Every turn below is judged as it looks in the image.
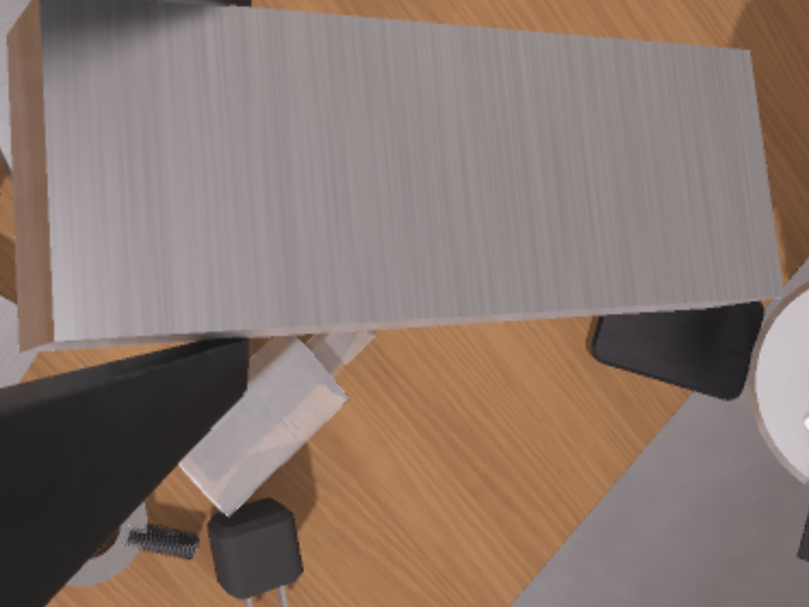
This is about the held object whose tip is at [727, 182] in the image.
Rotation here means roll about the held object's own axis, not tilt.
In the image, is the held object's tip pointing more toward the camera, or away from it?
Away
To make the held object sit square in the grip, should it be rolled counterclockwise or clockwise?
Clockwise
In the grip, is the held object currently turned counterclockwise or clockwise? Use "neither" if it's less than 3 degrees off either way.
Counterclockwise
